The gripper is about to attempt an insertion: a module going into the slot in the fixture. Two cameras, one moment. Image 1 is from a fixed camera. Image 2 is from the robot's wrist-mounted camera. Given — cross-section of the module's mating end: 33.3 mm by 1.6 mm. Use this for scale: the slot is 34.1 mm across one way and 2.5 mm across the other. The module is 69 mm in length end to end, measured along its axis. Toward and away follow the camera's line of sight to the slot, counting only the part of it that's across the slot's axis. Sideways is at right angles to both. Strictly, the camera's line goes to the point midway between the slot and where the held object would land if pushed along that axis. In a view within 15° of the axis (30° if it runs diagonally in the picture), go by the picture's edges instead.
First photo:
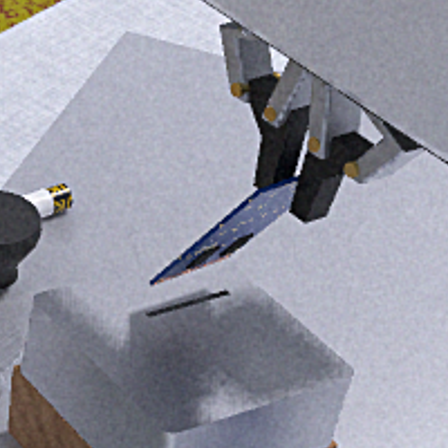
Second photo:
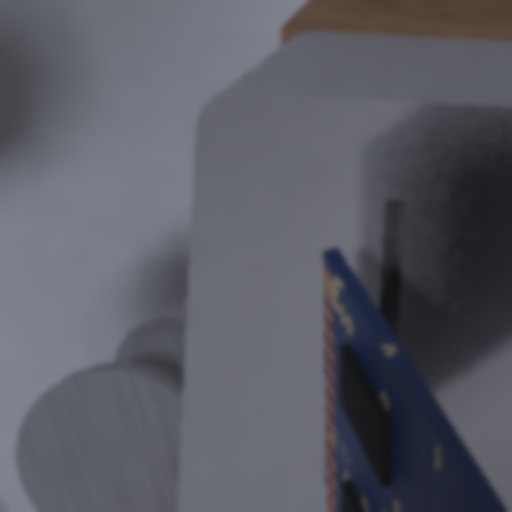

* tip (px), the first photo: [189, 269]
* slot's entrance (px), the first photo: [187, 303]
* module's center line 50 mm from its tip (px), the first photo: [268, 204]
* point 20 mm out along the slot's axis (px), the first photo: [200, 254]
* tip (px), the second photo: [331, 396]
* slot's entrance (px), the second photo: [388, 341]
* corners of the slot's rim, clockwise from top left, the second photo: [385, 200], [405, 201], [390, 481], [370, 480]
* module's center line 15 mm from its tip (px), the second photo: [374, 483]
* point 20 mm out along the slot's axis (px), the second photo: [340, 452]
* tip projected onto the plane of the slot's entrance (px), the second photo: [359, 338]
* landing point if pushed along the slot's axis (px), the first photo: [182, 297]

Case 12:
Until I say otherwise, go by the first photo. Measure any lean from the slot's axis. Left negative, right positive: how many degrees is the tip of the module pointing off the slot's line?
-21°

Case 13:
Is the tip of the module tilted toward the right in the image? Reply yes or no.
no

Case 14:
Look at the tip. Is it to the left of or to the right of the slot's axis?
left

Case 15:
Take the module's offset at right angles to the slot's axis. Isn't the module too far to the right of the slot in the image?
No

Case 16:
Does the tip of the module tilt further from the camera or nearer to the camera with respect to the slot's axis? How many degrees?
further, 24°

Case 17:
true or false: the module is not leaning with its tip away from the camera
false

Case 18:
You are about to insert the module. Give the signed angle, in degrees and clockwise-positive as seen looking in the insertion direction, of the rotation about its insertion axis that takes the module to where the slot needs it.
+4°

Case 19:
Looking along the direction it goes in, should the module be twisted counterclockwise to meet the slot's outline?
No.

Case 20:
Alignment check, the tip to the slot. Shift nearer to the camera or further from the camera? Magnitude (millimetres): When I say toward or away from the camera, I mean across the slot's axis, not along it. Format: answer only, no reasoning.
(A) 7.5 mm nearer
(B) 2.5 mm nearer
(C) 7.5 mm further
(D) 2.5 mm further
B

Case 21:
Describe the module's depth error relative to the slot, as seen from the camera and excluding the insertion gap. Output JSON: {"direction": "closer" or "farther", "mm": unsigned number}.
{"direction": "farther", "mm": 2.5}
